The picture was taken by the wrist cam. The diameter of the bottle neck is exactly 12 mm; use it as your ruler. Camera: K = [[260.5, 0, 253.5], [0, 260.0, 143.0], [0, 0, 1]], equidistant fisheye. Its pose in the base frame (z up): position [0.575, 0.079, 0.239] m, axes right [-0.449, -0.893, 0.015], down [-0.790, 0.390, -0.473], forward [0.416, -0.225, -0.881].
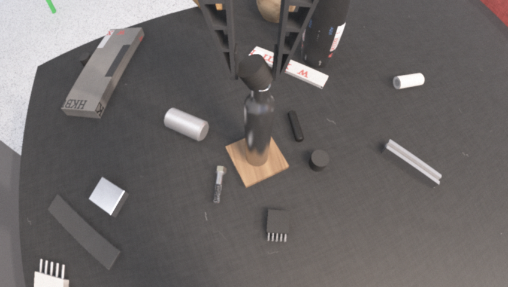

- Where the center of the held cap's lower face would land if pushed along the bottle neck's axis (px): [260, 86]
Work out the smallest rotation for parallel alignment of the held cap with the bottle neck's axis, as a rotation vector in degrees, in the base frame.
[25, -15, 0]
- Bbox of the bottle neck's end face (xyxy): [250, 76, 270, 90]
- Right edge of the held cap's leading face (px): [274, 75]
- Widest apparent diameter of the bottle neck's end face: 20 px
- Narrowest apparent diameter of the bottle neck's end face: 15 px
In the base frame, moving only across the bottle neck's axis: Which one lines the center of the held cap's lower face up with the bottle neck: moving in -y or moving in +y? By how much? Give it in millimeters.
1.4 mm -y
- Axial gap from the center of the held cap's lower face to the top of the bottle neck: 5.7 mm
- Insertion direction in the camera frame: [-0.02, 0.47, 0.88]
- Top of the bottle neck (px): [260, 83]
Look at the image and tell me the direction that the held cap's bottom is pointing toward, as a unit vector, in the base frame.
[-0.25, -0.42, -0.87]
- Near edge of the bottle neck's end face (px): [260, 90]
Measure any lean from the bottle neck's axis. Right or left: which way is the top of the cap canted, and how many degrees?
Left, 29 degrees
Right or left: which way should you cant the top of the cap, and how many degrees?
Right, 29 degrees
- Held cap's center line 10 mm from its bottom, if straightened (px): [261, 67]
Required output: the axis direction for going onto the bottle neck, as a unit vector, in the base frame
[0.00, 0.00, -1.00]
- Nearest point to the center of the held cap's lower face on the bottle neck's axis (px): [261, 76]
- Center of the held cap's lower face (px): [260, 79]
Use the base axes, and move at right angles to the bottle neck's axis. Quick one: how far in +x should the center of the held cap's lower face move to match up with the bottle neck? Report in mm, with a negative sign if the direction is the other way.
1.8
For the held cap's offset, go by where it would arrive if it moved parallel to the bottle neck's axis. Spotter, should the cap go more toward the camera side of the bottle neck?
No
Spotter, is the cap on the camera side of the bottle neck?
Yes
